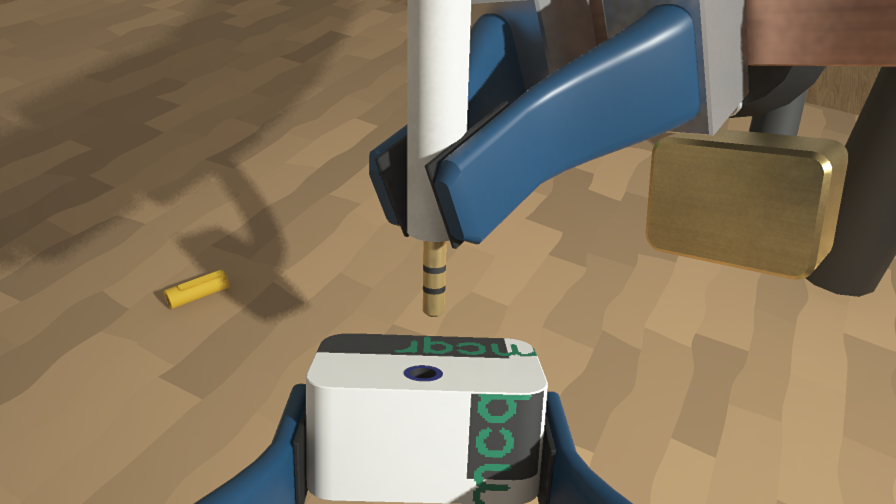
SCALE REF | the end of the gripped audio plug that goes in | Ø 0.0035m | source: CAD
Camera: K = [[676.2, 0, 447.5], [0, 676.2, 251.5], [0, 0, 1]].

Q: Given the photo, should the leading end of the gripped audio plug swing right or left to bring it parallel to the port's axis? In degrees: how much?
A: 1 deg left

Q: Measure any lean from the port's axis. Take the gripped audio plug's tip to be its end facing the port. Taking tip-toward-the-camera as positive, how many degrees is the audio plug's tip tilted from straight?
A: -10 degrees

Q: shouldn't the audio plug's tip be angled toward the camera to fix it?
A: yes
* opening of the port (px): x=423, y=373
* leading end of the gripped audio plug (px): x=433, y=313
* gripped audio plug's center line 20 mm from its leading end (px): x=435, y=193
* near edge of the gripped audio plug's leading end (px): x=433, y=317
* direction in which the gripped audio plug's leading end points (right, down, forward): [-0.02, 0.92, 0.40]
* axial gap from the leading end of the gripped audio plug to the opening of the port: 10 mm
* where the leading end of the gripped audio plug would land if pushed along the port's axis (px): x=431, y=371
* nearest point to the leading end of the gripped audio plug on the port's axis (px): x=425, y=315
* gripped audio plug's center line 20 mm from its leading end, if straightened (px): x=438, y=187
